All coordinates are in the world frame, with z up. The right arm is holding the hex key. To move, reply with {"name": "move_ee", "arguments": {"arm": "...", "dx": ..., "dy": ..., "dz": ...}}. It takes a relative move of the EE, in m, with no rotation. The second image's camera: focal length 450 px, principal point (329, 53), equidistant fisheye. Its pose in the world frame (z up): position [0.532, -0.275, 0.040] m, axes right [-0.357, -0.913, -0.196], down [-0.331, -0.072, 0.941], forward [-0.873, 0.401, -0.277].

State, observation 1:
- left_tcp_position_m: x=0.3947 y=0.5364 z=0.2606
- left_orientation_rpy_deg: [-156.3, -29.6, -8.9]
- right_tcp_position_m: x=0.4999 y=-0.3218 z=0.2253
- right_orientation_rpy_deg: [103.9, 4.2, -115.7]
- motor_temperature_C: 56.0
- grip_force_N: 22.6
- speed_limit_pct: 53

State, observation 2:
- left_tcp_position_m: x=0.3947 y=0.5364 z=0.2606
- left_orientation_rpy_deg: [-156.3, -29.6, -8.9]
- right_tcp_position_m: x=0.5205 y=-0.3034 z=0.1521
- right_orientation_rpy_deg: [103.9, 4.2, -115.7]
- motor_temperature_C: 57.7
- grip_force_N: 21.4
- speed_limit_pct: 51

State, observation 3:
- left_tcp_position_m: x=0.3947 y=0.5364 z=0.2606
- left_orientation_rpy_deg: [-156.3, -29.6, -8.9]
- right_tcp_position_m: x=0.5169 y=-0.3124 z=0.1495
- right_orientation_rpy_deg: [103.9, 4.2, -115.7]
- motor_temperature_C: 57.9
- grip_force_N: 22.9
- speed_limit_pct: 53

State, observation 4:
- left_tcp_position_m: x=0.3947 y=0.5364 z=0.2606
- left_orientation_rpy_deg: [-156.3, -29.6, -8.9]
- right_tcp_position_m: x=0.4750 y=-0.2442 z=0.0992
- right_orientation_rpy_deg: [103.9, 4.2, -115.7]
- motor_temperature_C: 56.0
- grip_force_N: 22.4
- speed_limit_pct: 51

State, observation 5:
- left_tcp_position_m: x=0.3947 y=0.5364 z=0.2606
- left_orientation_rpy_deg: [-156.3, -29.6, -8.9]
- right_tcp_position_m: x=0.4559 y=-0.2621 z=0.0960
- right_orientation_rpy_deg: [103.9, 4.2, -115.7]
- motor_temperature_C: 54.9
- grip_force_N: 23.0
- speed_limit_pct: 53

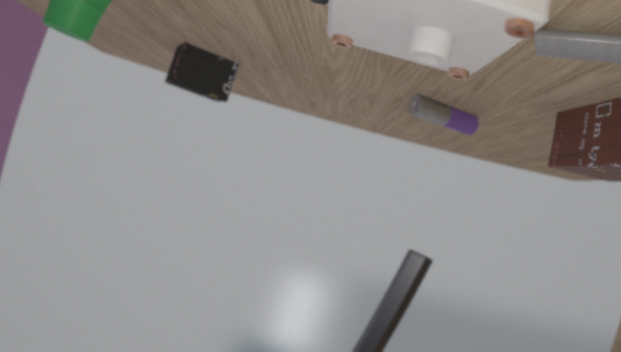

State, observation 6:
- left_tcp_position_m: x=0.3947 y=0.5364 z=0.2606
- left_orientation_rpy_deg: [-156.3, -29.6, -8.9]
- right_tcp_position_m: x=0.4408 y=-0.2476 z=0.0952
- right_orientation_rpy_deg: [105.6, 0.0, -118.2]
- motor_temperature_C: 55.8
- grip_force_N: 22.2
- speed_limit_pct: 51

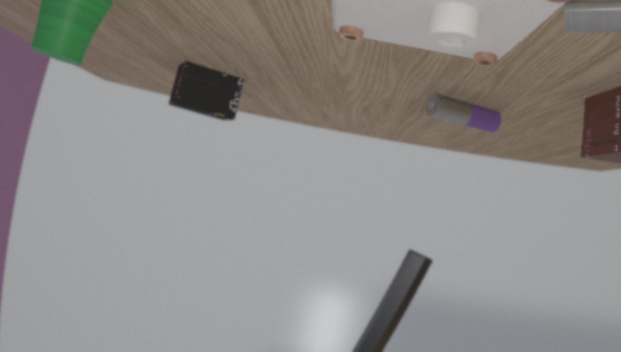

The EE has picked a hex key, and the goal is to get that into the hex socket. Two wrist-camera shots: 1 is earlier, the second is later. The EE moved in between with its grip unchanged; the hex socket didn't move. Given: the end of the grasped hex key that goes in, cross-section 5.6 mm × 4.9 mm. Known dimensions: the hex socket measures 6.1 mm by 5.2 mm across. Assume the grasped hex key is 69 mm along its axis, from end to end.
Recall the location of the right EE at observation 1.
x=0.4999 y=-0.3218 z=0.2253

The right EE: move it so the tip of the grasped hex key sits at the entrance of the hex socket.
{"name": "move_ee", "arguments": {"arm": "right", "dx": 0.0000, "dy": 0.0006, "dz": -0.0453}}
